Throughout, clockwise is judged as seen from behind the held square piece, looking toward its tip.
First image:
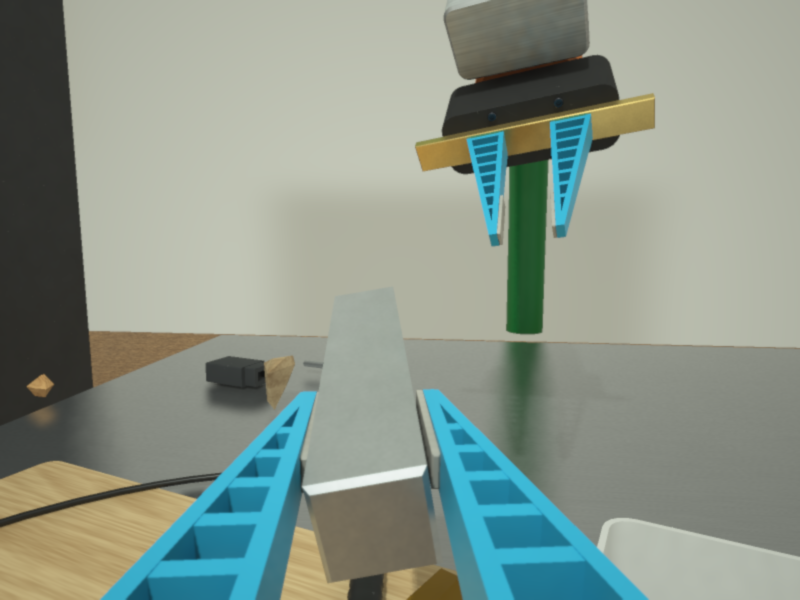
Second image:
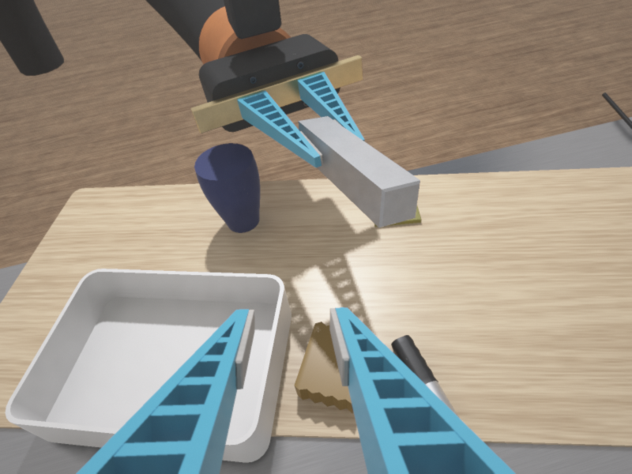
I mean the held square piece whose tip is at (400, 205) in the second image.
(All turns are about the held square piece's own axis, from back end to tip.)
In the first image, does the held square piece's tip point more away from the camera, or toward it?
away

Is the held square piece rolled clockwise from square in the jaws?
no
